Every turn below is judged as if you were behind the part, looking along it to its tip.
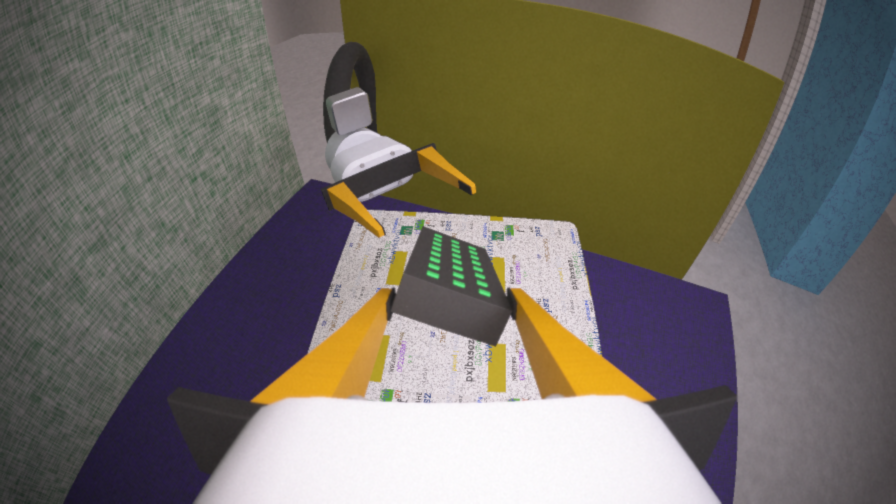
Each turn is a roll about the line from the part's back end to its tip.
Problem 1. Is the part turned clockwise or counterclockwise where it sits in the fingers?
Clockwise
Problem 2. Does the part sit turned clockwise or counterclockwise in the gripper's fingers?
Clockwise
